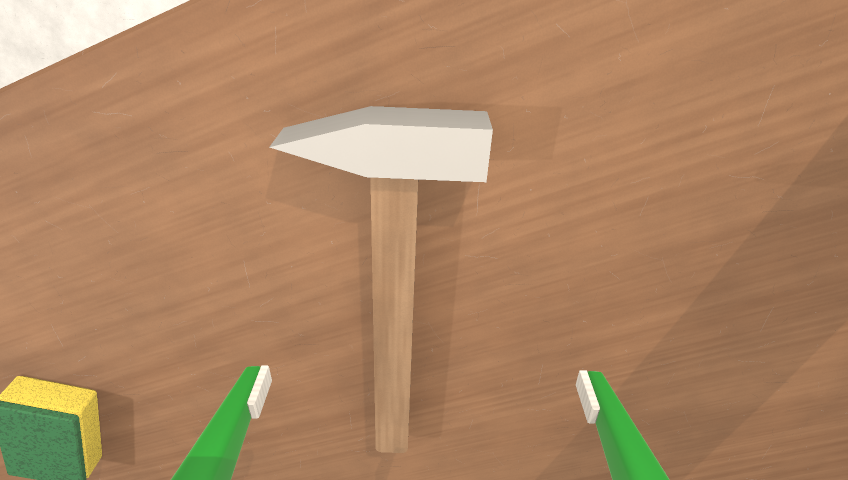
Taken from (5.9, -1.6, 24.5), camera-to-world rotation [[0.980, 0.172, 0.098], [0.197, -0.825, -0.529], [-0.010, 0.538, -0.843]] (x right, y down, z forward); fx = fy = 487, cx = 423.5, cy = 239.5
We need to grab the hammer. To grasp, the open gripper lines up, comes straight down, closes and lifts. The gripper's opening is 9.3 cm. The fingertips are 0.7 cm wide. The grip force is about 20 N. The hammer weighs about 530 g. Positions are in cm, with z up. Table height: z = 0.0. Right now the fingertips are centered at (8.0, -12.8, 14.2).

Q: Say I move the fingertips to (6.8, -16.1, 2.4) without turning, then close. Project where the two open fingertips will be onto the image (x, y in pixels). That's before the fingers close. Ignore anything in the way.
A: (307, 243) and (479, 245)

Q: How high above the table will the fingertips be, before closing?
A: 2.4 cm

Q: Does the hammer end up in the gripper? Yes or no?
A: No

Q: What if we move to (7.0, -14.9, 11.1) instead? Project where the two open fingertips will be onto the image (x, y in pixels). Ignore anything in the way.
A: (264, 342) and (510, 345)

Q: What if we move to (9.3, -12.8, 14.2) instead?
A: (312, 378) and (616, 382)
